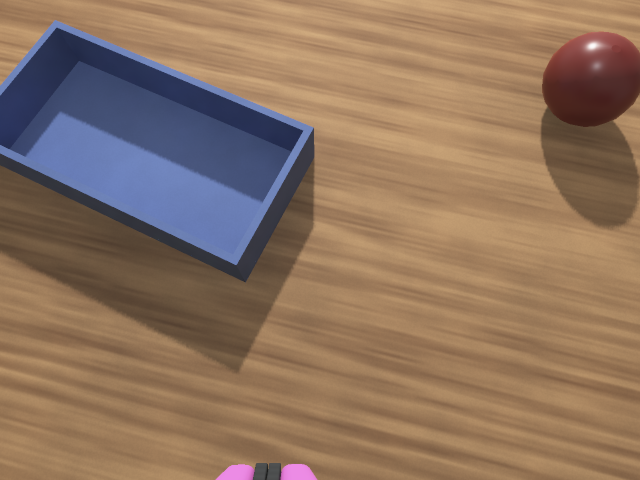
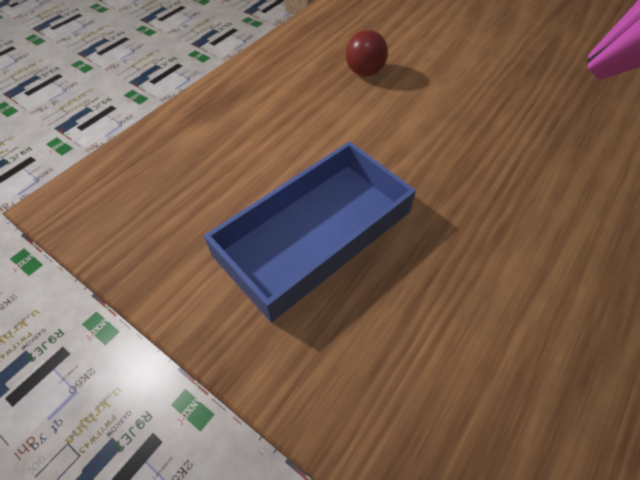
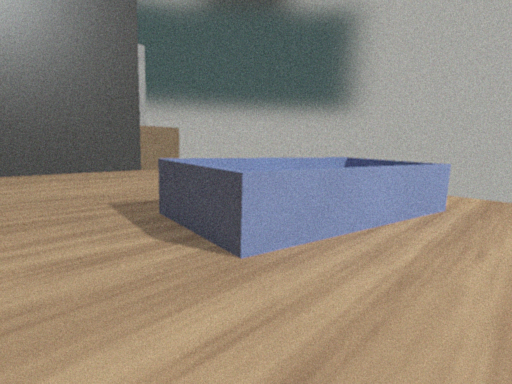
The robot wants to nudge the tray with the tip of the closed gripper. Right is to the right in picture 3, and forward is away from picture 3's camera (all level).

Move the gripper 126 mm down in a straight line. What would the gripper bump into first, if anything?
Nothing
